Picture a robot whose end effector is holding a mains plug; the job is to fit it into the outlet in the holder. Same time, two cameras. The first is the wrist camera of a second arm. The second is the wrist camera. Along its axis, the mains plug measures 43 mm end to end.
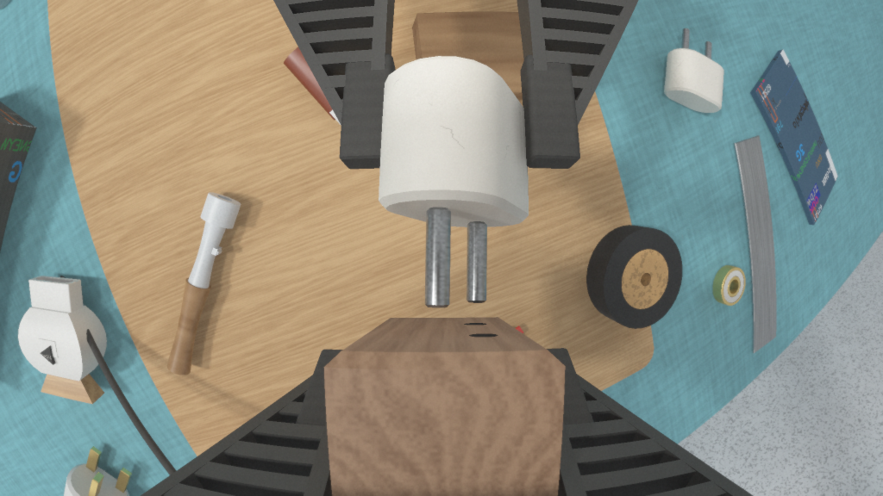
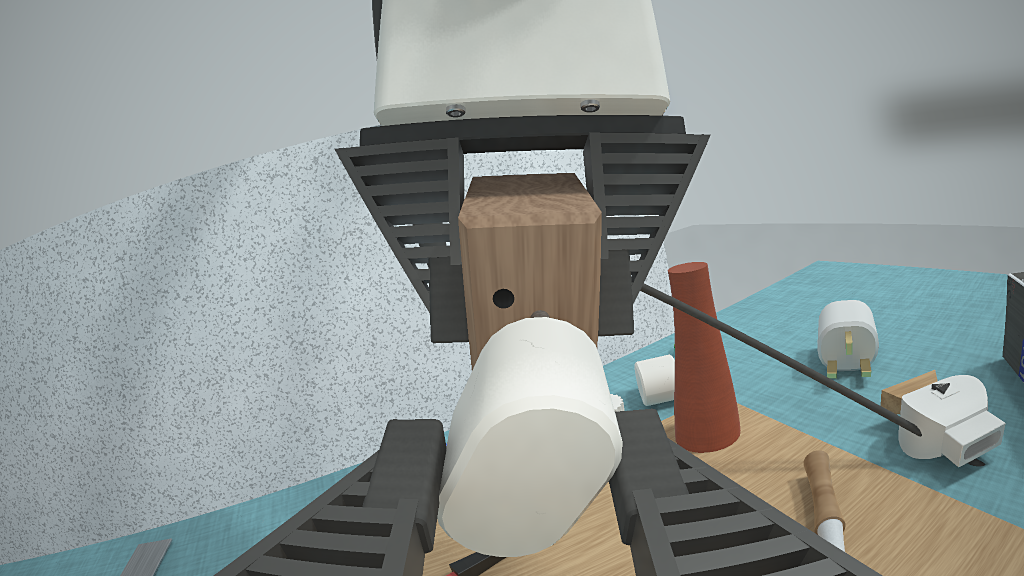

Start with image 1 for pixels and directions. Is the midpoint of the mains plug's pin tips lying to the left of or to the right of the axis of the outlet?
Left
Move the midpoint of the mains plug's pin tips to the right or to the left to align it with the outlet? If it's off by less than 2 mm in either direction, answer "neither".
Right
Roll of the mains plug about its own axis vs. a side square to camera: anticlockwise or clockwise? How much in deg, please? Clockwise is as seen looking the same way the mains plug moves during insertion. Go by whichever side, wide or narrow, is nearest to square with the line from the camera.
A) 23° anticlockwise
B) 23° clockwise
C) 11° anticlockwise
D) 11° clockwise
B
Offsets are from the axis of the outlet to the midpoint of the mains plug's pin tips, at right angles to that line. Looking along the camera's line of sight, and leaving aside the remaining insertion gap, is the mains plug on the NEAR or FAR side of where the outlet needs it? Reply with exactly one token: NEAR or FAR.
FAR
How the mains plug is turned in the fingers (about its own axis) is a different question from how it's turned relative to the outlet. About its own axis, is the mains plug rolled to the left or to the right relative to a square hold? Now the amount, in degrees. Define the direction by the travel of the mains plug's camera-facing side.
Left, 25°
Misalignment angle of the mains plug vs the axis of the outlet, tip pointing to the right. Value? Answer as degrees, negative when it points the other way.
-1
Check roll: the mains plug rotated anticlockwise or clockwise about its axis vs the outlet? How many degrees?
Clockwise, 25°
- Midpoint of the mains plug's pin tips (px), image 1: [458, 304]
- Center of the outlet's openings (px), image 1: [478, 329]
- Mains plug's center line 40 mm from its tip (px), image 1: [460, 109]
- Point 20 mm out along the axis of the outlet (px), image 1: [478, 224]
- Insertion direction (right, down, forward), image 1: [0.00, 1.00, -0.08]
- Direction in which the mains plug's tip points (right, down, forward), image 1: [-0.01, 1.00, -0.08]
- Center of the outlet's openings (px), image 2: [505, 335]
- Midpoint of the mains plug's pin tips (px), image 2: [522, 352]
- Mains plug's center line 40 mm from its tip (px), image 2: [523, 481]
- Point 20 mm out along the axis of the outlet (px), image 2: [505, 385]
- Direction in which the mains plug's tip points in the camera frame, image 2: [0.01, -0.40, 0.91]
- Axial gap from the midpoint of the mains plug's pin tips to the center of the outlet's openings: 4.6 mm
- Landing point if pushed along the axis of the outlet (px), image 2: [522, 342]
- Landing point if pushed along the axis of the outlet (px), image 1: [458, 328]
